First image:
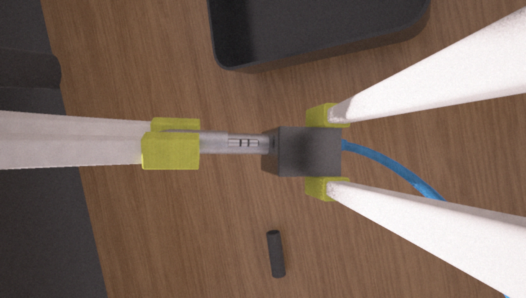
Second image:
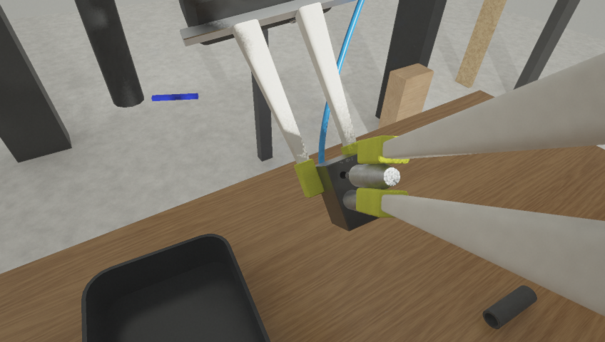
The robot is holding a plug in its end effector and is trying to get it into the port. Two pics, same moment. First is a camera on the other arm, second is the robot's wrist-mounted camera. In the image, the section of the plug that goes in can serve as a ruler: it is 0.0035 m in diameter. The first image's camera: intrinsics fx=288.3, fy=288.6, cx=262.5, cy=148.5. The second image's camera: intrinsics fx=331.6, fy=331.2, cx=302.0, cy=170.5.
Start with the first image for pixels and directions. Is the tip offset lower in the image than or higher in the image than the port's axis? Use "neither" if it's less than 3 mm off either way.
neither

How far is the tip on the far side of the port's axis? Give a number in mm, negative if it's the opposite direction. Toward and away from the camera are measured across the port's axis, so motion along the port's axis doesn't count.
0.1

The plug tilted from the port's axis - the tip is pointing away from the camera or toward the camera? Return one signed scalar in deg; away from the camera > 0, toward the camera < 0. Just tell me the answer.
0

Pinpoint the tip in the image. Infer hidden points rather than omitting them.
(258, 143)

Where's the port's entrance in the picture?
(273, 143)

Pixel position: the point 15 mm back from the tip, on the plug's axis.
(224, 142)

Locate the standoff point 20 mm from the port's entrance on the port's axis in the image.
(229, 142)

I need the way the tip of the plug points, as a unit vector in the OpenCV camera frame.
[0.98, 0.02, 0.21]

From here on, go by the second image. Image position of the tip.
(348, 175)

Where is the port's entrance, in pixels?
(343, 175)

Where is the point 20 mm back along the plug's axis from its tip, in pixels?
(364, 175)

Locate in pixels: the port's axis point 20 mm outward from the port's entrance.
(358, 175)

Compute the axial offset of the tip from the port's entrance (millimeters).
7.0

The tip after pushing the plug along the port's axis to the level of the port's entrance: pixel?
(343, 175)

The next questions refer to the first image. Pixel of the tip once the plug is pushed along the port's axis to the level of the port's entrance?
(273, 143)
